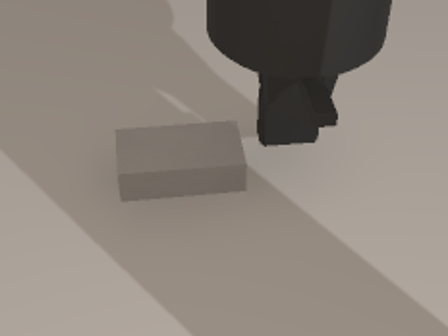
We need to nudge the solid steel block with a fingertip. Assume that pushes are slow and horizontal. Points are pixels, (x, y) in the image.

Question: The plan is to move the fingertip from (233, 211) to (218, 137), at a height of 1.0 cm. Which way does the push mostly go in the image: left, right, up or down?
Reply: up

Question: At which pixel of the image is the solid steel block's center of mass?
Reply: (180, 160)

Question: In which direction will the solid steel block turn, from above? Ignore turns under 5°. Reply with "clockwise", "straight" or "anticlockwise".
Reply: anticlockwise
